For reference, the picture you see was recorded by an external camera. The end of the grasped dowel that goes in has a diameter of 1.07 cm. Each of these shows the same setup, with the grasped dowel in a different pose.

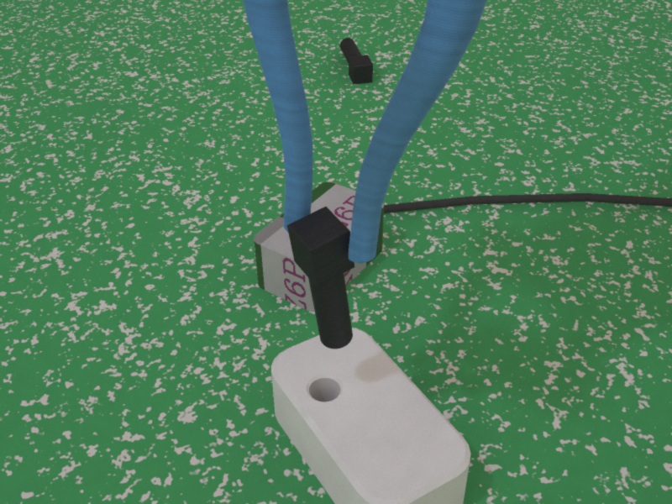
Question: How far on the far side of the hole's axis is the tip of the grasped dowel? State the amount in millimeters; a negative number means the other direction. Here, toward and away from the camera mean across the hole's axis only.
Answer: -1
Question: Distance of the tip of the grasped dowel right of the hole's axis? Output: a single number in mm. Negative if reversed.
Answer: 4
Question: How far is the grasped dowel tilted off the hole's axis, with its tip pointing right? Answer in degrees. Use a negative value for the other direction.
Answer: 6
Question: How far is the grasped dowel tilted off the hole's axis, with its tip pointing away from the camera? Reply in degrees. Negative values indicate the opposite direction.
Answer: 7
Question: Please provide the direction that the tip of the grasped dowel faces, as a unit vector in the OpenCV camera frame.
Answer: [0.11, 0.70, 0.71]
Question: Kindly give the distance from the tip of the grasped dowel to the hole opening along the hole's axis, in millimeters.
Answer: 26 mm

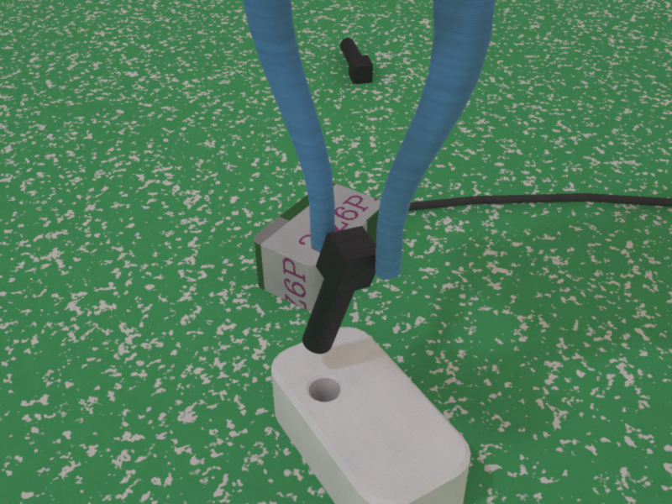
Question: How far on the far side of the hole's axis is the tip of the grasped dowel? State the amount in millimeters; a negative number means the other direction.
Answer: 10
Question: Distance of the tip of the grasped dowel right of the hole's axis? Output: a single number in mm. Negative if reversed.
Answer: -2
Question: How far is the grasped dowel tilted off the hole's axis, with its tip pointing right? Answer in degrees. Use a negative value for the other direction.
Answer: -15
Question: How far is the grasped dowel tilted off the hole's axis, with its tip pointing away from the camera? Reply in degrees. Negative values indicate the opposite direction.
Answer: 7
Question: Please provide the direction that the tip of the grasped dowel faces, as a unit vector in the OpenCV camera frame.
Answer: [-0.26, 0.69, 0.68]
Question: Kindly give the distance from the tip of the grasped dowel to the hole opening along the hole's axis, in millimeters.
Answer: 13 mm

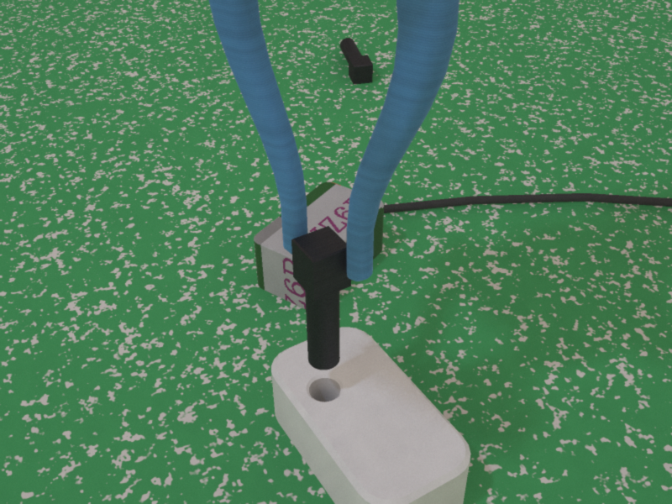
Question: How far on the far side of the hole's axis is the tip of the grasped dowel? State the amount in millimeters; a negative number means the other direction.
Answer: 0
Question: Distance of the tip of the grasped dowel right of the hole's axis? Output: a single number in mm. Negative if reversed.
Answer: 0
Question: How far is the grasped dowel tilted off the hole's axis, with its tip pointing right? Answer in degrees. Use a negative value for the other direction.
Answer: 0
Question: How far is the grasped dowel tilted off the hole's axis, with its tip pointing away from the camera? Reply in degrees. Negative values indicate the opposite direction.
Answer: 0
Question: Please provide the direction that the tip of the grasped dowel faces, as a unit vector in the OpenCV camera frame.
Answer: [0.01, 0.79, 0.62]
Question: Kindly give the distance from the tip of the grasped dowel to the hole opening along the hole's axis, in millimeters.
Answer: 15 mm

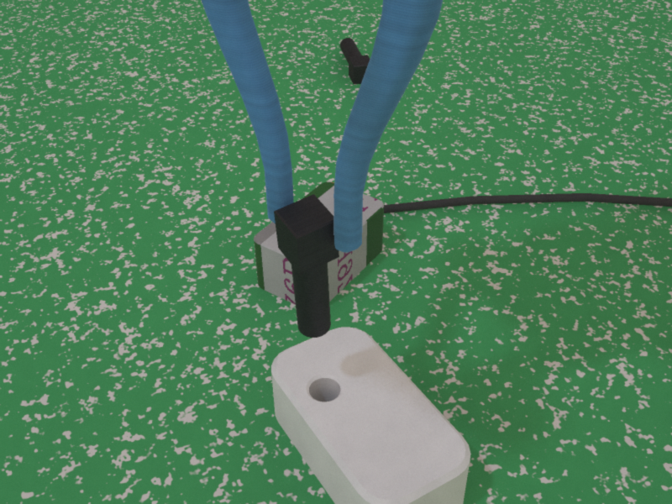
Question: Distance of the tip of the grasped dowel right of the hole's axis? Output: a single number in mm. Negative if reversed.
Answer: -3
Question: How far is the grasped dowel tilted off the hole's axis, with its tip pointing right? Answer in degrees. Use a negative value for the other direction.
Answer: 2
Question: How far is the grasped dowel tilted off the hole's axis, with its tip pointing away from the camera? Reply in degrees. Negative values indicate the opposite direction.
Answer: 8
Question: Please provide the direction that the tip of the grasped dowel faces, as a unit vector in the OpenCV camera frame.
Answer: [0.03, 0.69, 0.72]
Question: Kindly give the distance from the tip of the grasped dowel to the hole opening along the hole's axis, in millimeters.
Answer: 30 mm

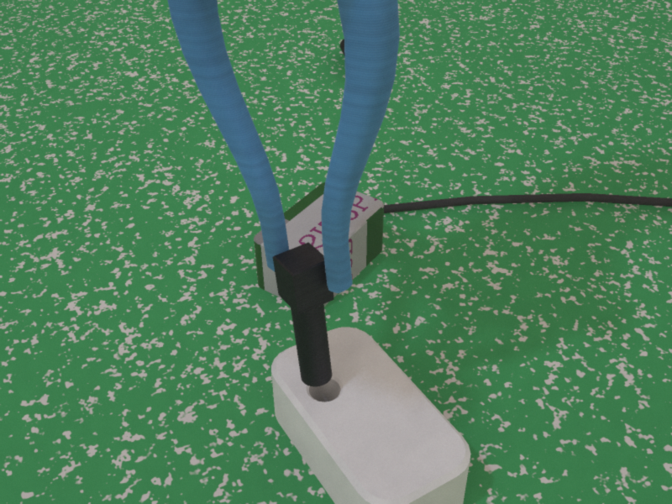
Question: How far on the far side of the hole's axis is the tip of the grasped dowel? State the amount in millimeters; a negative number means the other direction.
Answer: 0
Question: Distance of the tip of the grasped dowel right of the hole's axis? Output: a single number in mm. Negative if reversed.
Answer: -3
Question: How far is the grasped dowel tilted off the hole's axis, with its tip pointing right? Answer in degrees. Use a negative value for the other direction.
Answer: 4
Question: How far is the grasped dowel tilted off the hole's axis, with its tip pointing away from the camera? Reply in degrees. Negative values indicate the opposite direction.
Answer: -5
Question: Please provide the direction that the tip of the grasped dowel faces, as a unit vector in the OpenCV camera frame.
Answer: [0.08, 0.83, 0.55]
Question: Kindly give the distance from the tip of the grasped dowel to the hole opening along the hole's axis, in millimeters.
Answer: 7 mm

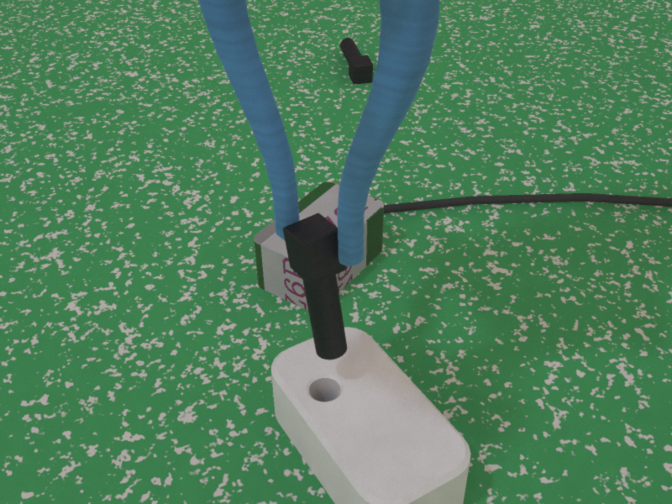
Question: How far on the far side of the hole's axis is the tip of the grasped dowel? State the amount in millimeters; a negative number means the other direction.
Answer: 4
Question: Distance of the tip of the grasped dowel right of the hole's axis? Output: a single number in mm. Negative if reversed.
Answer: 3
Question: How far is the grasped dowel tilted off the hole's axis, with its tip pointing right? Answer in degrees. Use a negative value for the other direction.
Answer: 7
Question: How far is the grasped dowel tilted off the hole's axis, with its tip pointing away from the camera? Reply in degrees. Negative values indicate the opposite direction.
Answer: -4
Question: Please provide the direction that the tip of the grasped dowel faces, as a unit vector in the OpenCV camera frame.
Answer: [0.12, 0.82, 0.56]
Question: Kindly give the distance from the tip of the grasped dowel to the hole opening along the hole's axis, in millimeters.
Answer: 15 mm

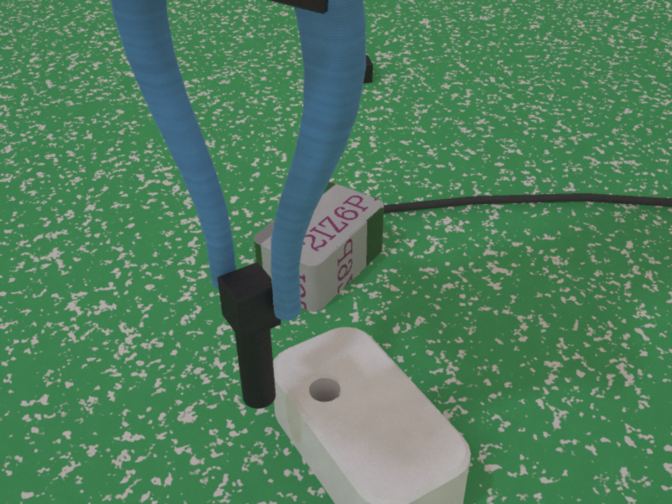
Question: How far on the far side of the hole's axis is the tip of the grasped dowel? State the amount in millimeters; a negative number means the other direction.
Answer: -12
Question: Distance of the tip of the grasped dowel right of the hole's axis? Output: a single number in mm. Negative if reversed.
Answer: -22
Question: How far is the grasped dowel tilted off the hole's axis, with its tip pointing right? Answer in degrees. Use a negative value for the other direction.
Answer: 0
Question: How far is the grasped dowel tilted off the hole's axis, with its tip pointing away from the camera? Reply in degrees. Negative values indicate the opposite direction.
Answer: 0
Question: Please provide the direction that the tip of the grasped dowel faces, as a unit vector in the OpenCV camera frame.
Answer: [0.01, 0.79, 0.62]
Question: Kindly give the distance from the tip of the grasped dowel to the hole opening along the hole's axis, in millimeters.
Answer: 12 mm

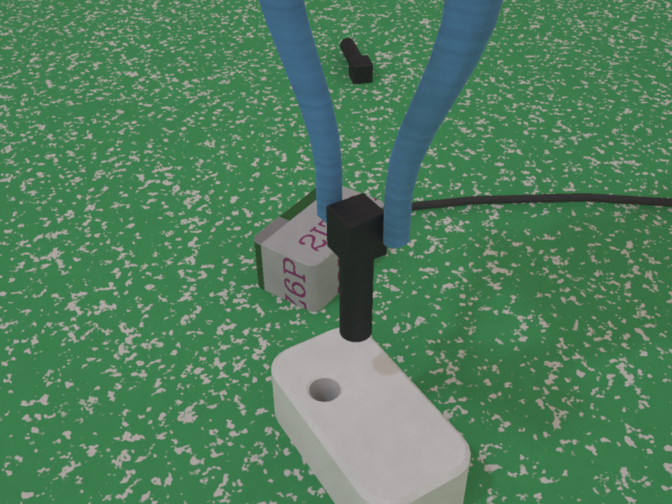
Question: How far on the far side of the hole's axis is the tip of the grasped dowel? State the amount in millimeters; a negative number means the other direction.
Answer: 2
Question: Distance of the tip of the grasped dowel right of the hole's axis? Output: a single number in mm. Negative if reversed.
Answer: 11
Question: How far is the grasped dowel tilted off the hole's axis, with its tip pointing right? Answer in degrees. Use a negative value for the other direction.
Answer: 0
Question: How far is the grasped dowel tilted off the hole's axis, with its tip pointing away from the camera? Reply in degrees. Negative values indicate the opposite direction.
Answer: 0
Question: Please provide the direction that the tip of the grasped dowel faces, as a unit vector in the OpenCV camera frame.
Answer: [0.01, 0.79, 0.62]
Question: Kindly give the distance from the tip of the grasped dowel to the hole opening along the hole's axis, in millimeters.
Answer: 25 mm
